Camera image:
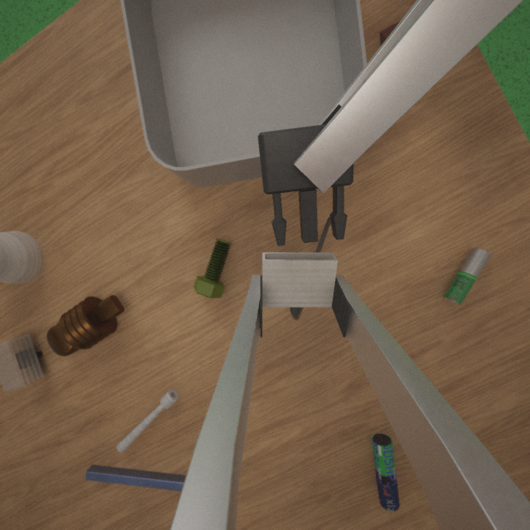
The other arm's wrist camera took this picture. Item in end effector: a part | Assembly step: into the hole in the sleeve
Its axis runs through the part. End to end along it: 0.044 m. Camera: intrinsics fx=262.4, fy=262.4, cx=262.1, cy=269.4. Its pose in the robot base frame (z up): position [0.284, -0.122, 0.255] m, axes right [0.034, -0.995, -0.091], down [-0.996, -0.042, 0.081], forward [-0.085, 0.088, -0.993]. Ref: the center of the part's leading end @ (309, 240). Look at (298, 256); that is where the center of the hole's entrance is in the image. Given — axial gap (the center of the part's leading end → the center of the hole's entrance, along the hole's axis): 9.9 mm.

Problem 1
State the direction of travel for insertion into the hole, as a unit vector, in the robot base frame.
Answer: [-0.94, 0.00, -0.35]

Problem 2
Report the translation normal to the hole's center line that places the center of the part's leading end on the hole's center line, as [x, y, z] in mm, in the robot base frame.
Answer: [1.8, 4.0, -4.9]

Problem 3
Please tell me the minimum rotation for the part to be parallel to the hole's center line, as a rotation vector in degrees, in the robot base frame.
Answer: [2, -2, -6]

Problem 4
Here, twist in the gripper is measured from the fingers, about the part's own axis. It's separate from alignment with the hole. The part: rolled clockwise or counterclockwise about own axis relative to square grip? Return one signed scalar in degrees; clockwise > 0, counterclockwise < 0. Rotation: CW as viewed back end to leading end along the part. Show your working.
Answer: Across its leading end, its midline runs from (277, 243) to (341, 237)
Square in the fingers, that would run from (277, 243) to (341, 237)
So it's rolled about 0°
Final answer: 0

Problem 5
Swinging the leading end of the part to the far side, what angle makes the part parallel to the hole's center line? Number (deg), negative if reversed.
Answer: 2

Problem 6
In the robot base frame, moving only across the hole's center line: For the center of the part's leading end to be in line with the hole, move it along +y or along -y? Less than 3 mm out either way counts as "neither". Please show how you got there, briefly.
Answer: Move right ≈ -4.3 mm, along [-0.02, -1.00, 0.06]
Move to the far side ≈ 4.9 mm, along [0.35, -0.07, -0.93]
y: -4.3 × -1.0 + 4.9 × -0.07 = 4.0 mm
Final answer: +y

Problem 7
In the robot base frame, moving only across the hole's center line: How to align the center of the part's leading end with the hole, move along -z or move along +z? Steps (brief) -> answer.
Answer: Move right ≈ -4.3 mm, along [-0.02, -1.00, 0.06]
Move to the far side ≈ 4.9 mm, along [0.35, -0.07, -0.93]
z: -4.3 × 0.06 + 4.9 × -0.93 = -4.8 mm
Final answer: -z

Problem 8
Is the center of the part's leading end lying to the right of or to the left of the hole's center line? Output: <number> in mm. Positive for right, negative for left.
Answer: 4.3

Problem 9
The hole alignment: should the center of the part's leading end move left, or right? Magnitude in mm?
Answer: left, 4.3 mm

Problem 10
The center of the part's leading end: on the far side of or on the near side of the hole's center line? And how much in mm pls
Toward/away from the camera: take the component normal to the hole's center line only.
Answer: near side, 4.9 mm

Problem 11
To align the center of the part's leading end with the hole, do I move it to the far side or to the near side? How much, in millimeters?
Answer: far side, 4.9 mm

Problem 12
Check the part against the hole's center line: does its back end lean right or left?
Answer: left

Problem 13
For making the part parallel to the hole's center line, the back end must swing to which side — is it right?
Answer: yes
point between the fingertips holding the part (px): (305, 176)
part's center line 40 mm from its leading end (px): (304, 140)
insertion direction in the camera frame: [0.00, 0.90, 0.43]
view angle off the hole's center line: 68°
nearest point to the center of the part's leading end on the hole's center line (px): (300, 236)
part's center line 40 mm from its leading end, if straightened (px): (317, 139)
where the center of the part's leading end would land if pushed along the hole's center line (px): (307, 261)
